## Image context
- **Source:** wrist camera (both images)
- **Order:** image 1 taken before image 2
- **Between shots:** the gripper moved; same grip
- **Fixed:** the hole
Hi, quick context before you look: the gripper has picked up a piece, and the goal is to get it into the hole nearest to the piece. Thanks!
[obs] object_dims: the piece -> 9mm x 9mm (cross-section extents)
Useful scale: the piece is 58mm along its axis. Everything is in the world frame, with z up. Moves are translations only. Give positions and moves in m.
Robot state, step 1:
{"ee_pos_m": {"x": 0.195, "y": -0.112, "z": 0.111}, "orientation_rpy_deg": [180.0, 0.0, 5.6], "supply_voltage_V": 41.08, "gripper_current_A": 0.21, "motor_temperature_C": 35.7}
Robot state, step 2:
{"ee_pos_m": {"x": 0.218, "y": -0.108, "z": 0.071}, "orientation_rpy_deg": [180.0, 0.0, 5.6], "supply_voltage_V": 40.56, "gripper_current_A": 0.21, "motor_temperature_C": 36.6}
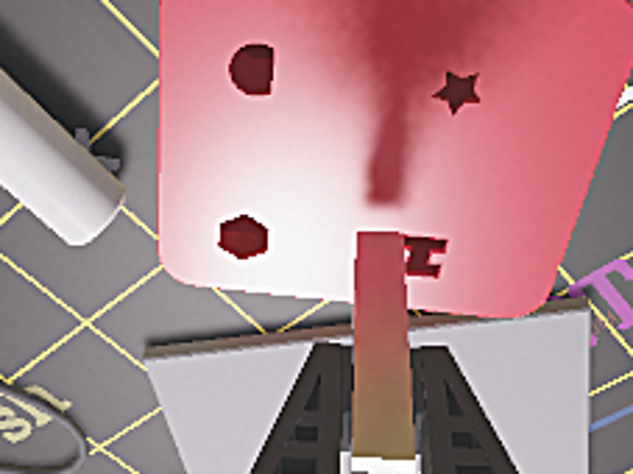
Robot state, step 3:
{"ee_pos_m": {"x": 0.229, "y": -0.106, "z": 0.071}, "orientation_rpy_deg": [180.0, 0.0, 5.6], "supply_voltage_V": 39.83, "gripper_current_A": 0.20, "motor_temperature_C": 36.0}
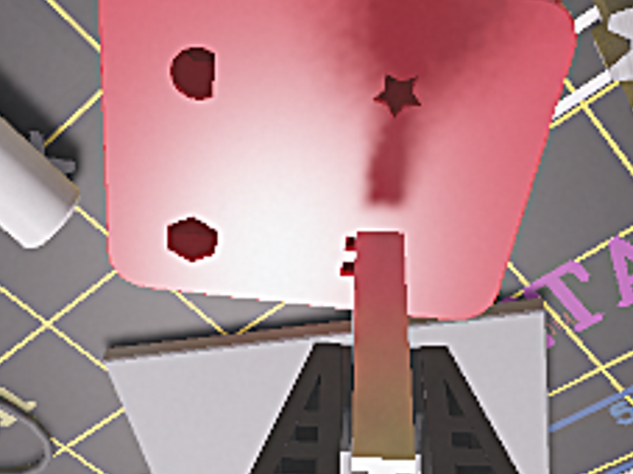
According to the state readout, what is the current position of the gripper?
{"x": 0.229, "y": -0.106, "z": 0.071}
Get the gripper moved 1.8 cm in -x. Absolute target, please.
{"x": 0.211, "y": -0.106, "z": 0.071}
